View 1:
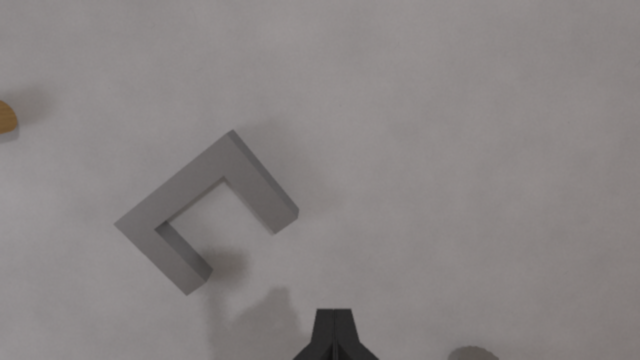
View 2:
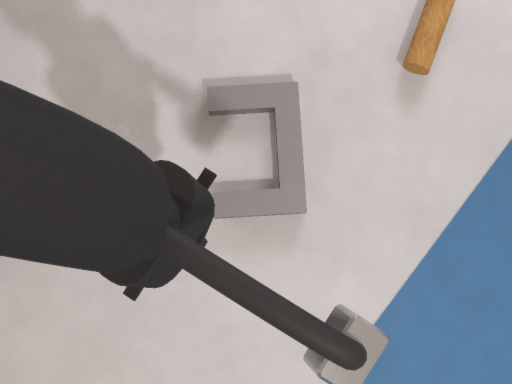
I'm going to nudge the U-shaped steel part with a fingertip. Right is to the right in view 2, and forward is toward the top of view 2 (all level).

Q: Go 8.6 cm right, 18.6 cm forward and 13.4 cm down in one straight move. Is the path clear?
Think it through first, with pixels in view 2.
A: Path of the gripper's tip: [188, 241] to [298, 45]
Height above the table: 14.3 cm to 0.8 cm
Nothing is in the way.
Answer: Yes
